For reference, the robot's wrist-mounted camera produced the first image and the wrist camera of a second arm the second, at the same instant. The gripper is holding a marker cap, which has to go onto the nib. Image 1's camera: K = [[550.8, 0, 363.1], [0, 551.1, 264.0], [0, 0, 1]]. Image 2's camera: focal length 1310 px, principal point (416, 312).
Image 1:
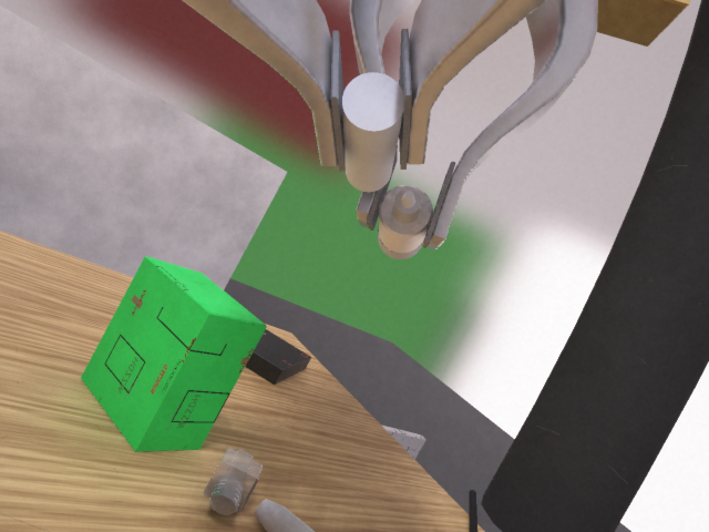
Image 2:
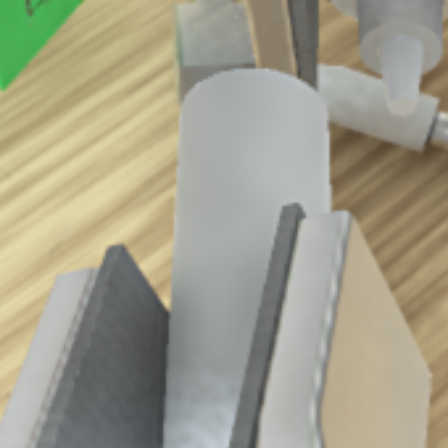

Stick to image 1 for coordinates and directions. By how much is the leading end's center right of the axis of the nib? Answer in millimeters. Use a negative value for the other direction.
-10.2

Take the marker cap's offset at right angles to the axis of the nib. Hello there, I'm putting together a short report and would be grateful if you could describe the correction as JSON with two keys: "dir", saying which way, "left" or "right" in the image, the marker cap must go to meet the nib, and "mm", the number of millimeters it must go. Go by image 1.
{"dir": "right", "mm": 10.2}

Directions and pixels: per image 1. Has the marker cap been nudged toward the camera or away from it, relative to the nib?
Away from it

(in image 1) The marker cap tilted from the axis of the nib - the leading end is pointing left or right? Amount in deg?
2.2° left

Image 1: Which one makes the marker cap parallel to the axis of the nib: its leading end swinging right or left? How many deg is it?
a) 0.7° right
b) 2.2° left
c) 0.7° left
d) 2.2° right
d
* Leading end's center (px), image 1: (368, 170)
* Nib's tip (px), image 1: (409, 194)
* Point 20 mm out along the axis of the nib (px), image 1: (415, 166)
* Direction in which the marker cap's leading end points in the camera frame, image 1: [-0.02, 0.17, 0.99]
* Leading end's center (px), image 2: (254, 115)
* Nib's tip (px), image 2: (402, 106)
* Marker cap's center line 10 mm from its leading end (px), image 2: (253, 224)
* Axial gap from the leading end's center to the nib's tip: 2.3 mm
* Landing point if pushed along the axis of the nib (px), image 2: (256, 91)
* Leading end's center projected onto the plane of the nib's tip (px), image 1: (368, 173)
